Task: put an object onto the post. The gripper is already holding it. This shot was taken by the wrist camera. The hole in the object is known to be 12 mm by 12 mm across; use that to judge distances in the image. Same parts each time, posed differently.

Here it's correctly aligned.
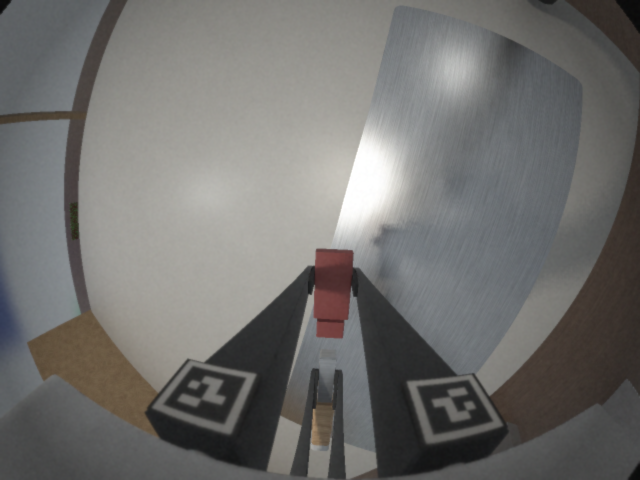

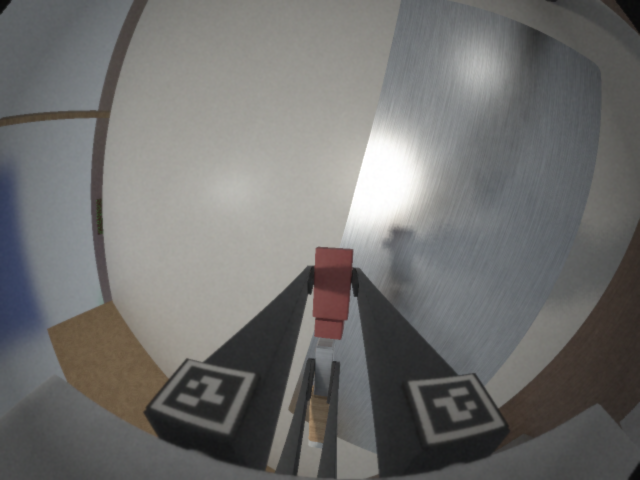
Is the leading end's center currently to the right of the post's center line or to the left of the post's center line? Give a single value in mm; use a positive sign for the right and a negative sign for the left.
2
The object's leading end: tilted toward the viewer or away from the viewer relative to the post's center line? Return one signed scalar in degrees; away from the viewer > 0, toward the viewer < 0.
-6
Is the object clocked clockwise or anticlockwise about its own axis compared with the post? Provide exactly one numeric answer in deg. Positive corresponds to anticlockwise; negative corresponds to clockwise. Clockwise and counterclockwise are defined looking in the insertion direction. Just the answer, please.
-1
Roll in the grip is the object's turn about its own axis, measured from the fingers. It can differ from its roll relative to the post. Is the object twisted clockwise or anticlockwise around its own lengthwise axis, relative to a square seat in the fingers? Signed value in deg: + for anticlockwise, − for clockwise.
-7
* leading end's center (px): (329, 332)
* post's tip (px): (325, 342)

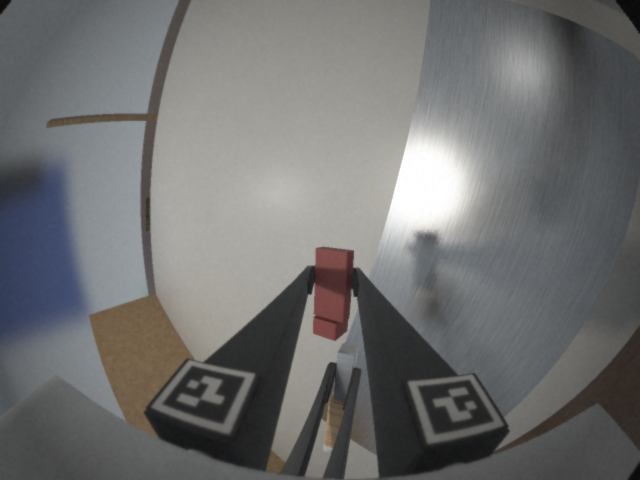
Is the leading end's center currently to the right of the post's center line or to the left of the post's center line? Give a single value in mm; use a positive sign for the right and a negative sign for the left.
-12
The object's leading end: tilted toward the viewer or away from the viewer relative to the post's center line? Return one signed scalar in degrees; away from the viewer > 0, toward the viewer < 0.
-3
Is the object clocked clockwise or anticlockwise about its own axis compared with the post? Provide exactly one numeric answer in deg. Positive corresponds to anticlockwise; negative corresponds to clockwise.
-11
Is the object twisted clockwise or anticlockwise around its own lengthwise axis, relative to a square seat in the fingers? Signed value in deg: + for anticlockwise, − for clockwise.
-29
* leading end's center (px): (330, 332)
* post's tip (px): (348, 347)

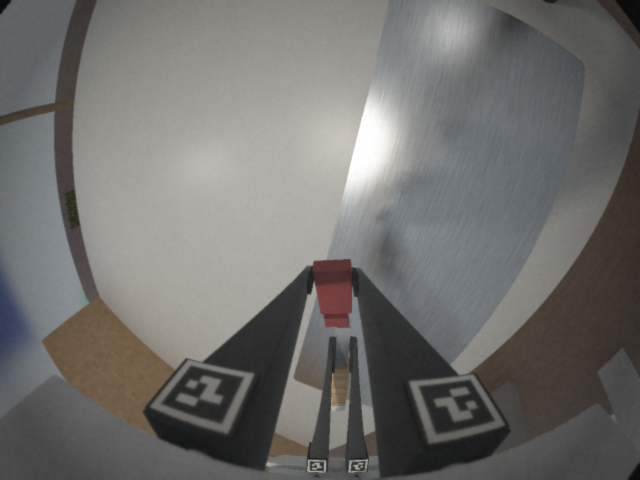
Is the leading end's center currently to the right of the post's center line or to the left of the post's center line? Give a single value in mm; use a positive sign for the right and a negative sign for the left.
-5
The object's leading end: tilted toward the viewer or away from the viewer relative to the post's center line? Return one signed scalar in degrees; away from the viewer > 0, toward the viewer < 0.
20
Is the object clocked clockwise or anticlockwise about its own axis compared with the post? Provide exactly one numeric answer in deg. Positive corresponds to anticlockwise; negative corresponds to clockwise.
-1
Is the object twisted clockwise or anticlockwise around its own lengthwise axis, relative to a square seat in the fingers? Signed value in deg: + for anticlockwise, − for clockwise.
2
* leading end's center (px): (336, 317)
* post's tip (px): (343, 322)

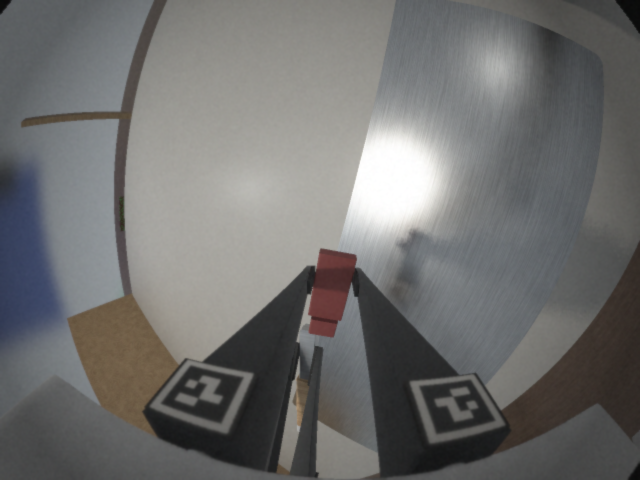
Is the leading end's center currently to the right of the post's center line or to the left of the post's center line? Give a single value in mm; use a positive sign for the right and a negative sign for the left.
8
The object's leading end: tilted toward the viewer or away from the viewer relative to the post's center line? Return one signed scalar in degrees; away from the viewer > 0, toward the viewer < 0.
7
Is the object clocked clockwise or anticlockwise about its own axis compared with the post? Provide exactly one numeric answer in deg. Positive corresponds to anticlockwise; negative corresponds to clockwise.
12
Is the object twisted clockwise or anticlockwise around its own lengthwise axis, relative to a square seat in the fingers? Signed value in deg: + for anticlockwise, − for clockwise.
0
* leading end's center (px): (321, 328)
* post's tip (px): (309, 327)

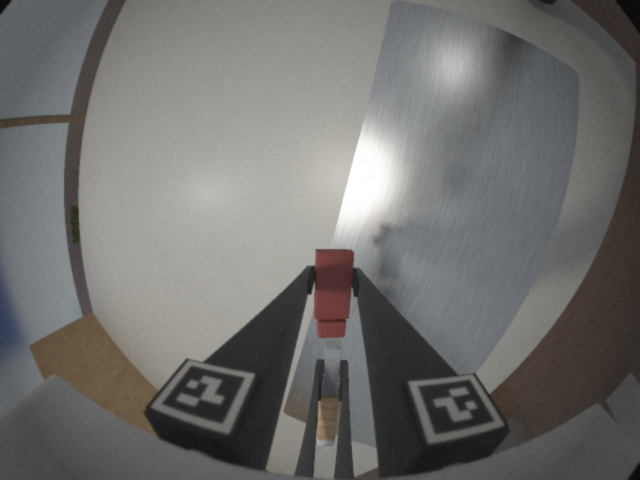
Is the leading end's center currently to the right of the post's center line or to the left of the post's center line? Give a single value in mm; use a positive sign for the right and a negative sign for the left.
-2
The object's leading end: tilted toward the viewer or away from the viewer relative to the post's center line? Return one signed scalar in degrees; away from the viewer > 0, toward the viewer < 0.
0
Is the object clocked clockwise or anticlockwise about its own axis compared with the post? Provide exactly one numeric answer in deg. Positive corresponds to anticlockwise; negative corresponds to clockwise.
9
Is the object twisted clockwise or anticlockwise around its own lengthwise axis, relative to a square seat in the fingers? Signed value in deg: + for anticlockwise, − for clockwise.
9
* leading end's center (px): (330, 331)
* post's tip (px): (333, 343)

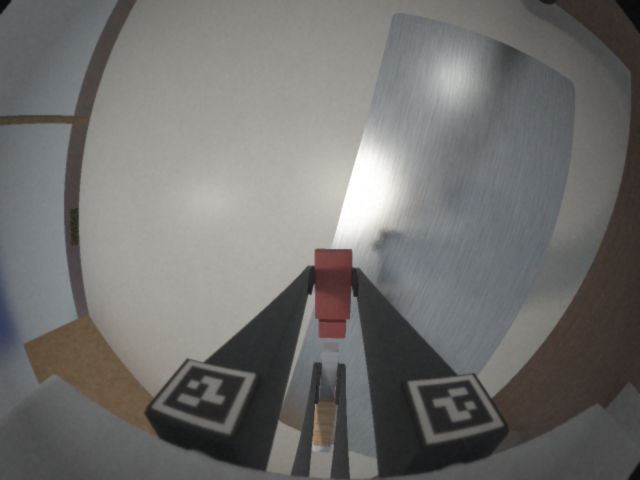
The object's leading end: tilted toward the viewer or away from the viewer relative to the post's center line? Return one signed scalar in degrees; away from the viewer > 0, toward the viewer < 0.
2
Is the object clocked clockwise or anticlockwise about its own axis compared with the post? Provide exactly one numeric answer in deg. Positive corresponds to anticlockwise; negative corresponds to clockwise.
0
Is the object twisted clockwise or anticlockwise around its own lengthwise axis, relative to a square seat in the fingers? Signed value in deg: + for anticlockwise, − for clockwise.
0
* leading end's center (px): (332, 331)
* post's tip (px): (330, 345)

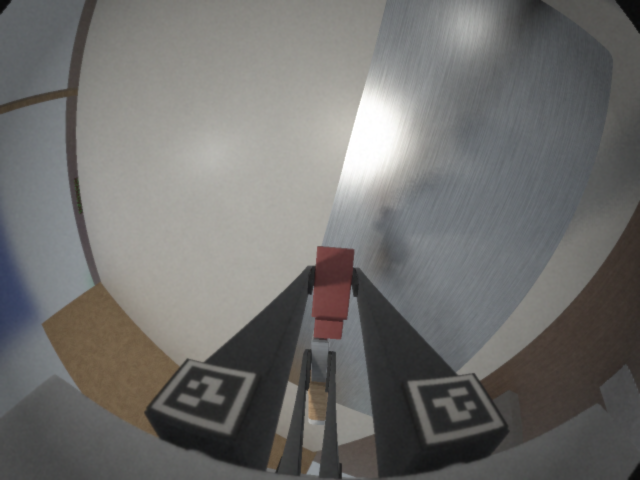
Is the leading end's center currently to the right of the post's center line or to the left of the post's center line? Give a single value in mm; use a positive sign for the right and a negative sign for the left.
4
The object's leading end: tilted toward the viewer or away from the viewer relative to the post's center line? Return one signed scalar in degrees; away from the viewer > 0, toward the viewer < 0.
-19
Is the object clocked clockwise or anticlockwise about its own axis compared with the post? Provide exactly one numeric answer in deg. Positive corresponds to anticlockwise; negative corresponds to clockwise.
2
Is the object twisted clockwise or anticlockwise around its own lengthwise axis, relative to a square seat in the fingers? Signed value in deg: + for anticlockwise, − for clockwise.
0
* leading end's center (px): (327, 333)
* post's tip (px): (321, 335)
